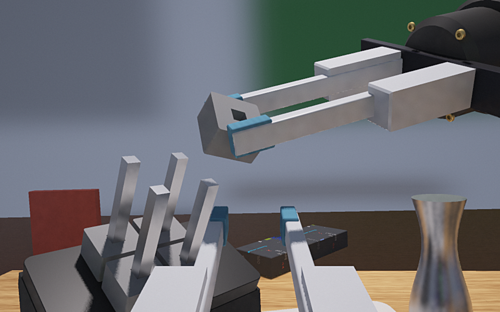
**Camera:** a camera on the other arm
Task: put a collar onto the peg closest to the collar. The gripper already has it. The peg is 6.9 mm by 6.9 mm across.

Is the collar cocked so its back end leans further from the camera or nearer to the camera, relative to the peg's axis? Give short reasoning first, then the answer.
If it were straight, the collar would be seen about 69° from end-on
It's seen about 54° from end-on
Its back end leans 69 - 54 = 15° nearer to the camera, so its leading end points further from the camera
=> Nearer
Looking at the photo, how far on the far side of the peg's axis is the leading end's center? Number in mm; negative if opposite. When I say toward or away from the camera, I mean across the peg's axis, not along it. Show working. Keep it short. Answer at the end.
Leading end at (223, 140), peg at (210, 182)
Gap along the axis ≈ 24.1 mm
Pushed straight on, it lands at (211, 182)
Its miss has a component of 0.7 px further from the camera
Scale that way ≈ 0.91 px/mm
Offset = 0.7 / 0.91 = 0.8 mm
=> 0.8
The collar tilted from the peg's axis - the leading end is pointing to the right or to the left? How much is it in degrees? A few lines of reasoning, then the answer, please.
Leading end at (223, 140)
10 mm back along its center line: (233, 125)
If it were straight, that would be at (229, 121)
The difference has a component of 4.8 px to the right
At about 2.11 px/mm, that's 4.8 / 2.11 = 2.3 mm
Its back end leans asin(2.3 / 10) = 13° that way, so its leading end points to the left
=> Left, 13 deg
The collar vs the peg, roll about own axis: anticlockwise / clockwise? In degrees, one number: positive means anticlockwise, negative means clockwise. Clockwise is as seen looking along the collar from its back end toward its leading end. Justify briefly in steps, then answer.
Across its leading end, its midline runs from (199, 134) to (246, 145)
Matched to the peg, that would run from (202, 141) to (243, 138)
So it's rolled about 21° clockwise
=> -21
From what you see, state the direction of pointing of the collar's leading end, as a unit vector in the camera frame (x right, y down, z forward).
[-0.48, 0.65, 0.58]
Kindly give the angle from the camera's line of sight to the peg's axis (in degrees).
62 deg
